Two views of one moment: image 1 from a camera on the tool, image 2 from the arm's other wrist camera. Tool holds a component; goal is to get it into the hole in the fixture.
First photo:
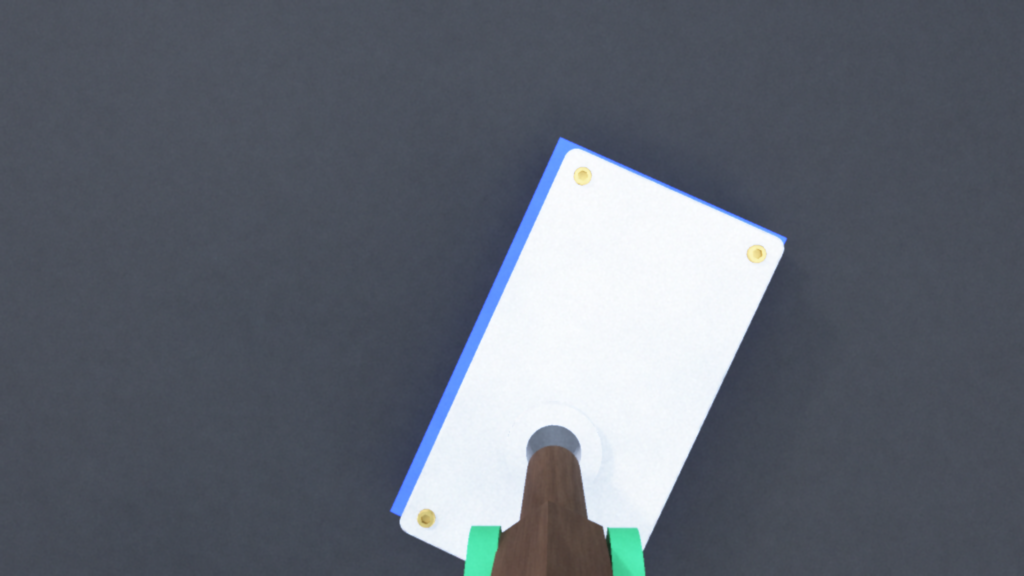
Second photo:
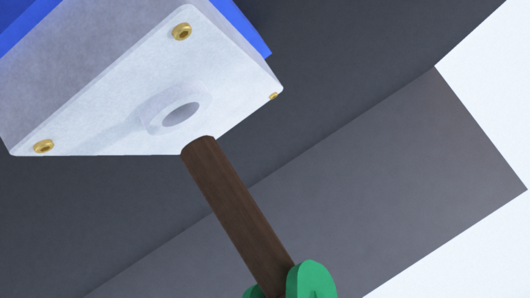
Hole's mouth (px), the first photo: x=553, y=452
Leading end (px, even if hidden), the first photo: x=553, y=471
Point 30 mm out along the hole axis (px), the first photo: x=553, y=492
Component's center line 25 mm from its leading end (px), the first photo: x=553, y=509
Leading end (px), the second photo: x=195, y=144
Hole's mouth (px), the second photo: x=181, y=114
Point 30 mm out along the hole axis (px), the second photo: x=235, y=200
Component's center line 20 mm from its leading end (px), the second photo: x=232, y=202
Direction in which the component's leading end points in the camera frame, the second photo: [-0.54, -0.83, 0.13]
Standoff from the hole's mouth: 10.1 mm
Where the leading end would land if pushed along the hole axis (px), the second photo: x=177, y=115
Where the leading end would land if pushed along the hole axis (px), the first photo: x=553, y=459
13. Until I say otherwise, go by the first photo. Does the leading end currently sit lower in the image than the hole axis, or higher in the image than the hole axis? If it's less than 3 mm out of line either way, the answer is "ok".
ok
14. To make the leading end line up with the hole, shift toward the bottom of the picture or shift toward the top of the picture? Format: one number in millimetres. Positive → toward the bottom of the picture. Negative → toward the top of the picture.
-1.5
